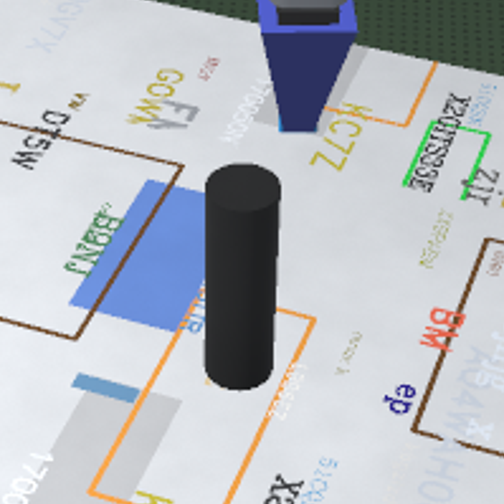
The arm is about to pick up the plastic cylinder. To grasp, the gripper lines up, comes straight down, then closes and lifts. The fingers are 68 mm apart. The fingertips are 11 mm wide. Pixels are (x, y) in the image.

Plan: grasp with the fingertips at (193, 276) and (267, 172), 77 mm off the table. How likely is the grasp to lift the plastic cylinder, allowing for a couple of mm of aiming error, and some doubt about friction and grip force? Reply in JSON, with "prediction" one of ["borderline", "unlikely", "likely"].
{"prediction": "likely"}
